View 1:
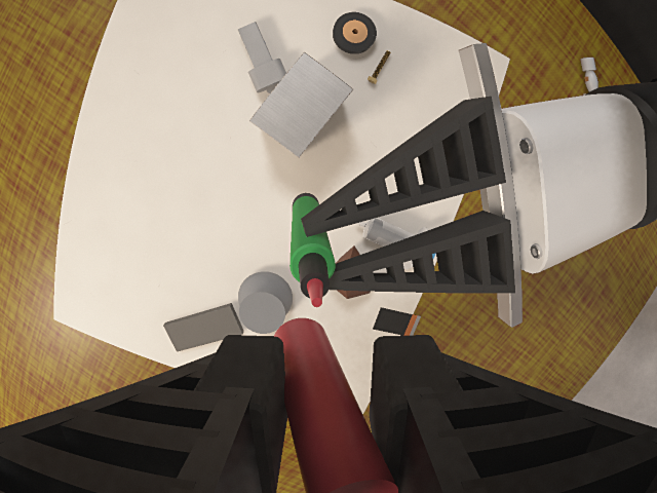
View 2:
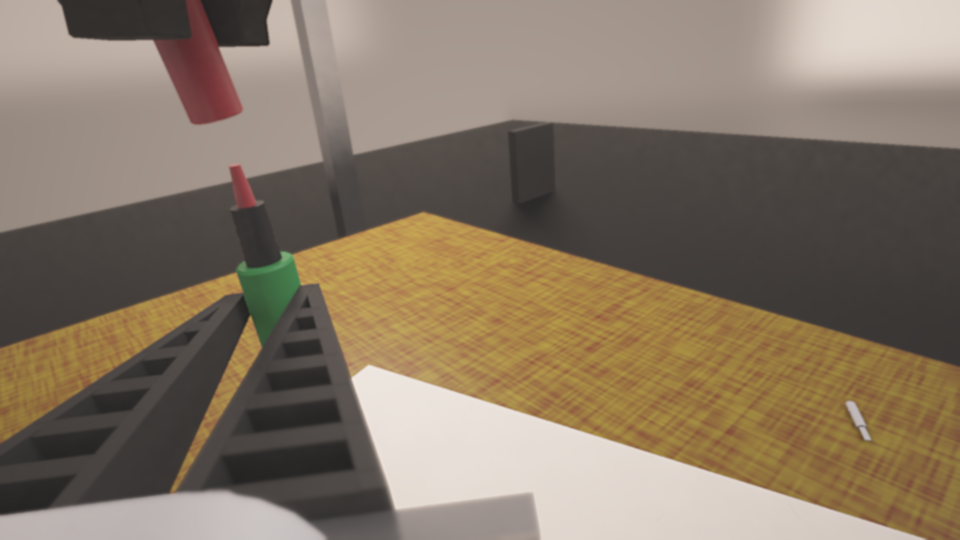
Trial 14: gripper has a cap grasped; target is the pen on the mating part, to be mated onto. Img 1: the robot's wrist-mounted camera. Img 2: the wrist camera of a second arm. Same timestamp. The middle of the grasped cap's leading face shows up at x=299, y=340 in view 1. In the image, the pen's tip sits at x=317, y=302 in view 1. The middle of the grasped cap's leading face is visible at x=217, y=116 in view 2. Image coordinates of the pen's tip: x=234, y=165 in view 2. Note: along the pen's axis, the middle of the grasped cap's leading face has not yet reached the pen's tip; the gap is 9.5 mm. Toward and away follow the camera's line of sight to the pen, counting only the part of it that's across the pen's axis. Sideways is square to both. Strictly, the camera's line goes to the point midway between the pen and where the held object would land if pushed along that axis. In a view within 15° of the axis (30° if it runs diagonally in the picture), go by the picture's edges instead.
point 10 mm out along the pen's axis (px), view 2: x=219, y=115
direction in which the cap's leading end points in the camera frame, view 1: [-0.23, -0.32, 0.92]
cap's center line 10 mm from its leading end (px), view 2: x=196, y=66

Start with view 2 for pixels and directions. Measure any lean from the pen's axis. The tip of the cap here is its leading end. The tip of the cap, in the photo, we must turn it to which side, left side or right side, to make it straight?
left

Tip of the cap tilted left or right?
Right
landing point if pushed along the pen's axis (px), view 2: x=232, y=162
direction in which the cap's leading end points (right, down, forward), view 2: [0.16, 0.84, 0.52]
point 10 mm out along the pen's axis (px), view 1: x=319, y=326
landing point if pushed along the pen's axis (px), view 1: x=299, y=317

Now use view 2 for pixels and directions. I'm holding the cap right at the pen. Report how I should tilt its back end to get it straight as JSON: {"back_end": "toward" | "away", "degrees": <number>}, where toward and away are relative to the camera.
{"back_end": "away", "degrees": 7}
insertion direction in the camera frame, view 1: [-0.08, -0.31, 0.95]

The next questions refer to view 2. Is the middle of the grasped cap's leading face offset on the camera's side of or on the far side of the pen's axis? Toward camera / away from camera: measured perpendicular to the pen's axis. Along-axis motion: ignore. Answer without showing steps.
far side

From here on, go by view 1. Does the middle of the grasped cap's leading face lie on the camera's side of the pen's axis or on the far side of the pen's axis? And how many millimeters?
far side, 3.3 mm
